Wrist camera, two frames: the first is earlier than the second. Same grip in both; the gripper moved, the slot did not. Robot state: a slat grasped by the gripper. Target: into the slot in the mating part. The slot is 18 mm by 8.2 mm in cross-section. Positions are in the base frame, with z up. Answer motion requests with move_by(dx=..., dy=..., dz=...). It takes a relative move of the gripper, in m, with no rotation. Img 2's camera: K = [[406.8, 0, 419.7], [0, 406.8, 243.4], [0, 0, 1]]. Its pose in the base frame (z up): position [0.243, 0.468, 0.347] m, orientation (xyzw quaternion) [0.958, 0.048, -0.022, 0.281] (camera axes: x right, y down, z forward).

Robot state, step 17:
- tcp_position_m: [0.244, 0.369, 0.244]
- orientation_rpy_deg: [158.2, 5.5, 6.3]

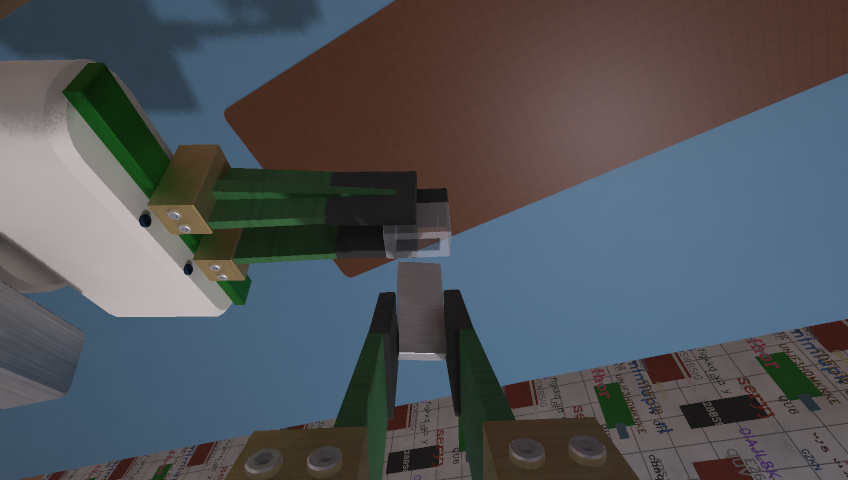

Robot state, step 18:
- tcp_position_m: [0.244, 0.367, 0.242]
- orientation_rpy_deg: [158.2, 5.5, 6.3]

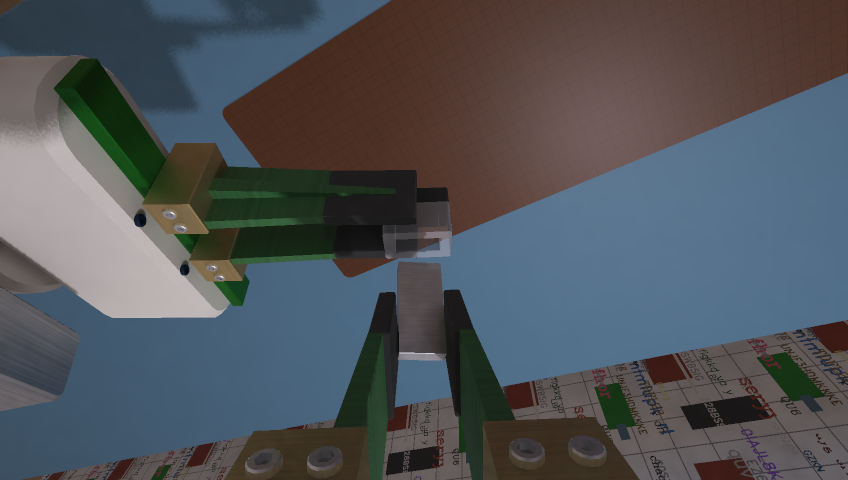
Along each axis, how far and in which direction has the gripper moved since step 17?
[0.000, -0.002, -0.002]

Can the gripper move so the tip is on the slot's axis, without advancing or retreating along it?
move_by(dx=0.000, dy=0.000, dz=0.000)

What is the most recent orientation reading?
[158.2, 5.5, 6.3]
